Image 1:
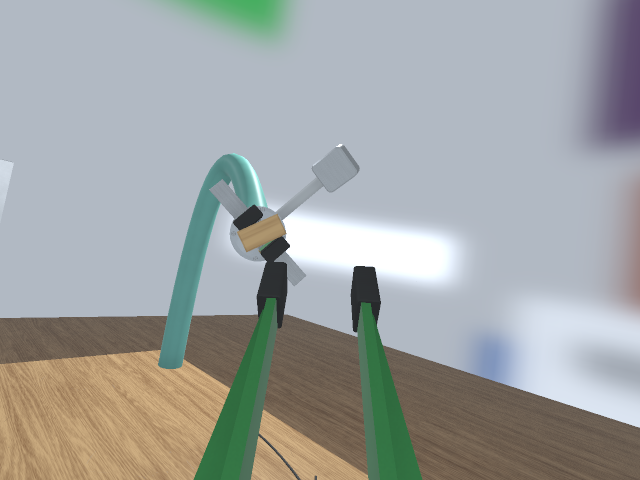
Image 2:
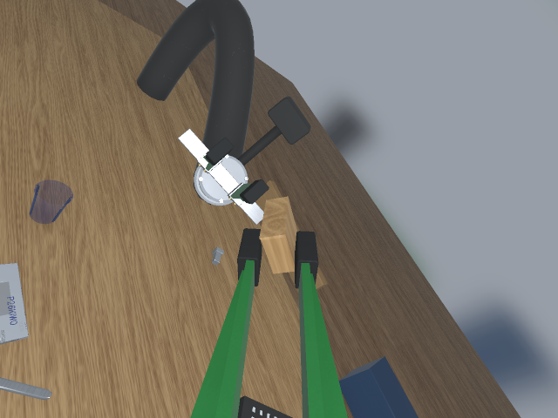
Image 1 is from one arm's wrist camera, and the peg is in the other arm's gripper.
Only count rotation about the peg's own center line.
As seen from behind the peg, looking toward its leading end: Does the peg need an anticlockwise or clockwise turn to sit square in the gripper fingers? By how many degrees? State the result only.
Clockwise, 16 deg
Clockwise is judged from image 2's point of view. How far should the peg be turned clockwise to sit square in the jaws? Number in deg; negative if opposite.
16
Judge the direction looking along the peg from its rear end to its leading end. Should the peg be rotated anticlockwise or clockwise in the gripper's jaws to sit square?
Clockwise
